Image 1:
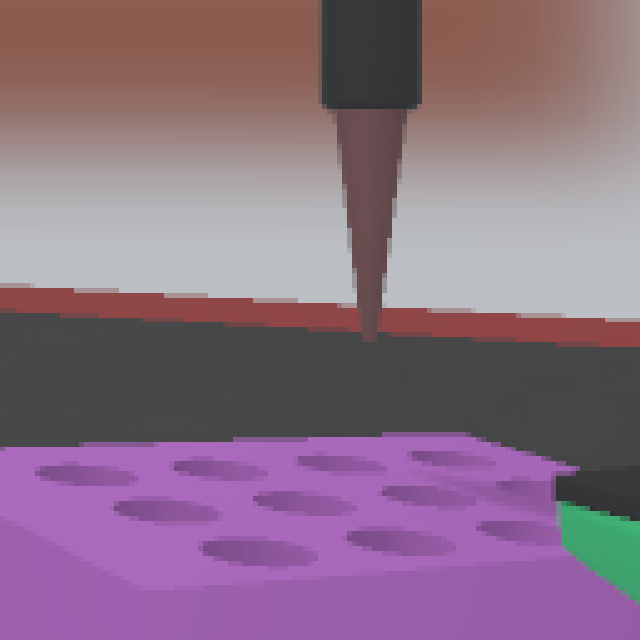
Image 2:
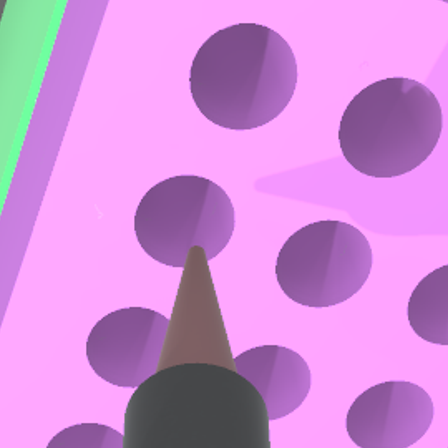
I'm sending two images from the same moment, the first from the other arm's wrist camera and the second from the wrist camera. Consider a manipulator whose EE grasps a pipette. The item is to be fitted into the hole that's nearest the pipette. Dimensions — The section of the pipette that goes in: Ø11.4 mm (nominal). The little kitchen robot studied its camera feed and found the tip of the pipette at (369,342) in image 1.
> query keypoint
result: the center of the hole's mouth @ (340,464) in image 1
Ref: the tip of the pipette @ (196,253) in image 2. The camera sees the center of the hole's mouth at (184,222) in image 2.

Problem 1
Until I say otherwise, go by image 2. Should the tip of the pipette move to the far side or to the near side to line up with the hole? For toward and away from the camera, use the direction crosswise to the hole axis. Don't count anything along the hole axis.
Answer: far side
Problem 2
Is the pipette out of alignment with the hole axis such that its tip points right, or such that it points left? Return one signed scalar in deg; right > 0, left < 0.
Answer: 6
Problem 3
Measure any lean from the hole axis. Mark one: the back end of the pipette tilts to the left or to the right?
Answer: left
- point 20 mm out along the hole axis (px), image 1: (352,335)
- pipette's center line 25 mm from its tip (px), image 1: (370,181)
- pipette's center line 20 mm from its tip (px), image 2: (196,338)
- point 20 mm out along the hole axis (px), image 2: (199,295)
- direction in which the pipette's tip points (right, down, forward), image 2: [0.00, -0.67, 0.74]
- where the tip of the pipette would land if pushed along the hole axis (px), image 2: (183,187)
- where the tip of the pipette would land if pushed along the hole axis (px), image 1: (358,460)
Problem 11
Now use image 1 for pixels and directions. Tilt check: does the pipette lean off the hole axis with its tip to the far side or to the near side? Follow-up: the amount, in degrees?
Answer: 3° to the near side
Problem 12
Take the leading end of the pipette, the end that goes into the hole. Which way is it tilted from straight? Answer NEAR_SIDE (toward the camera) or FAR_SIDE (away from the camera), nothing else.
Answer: NEAR_SIDE
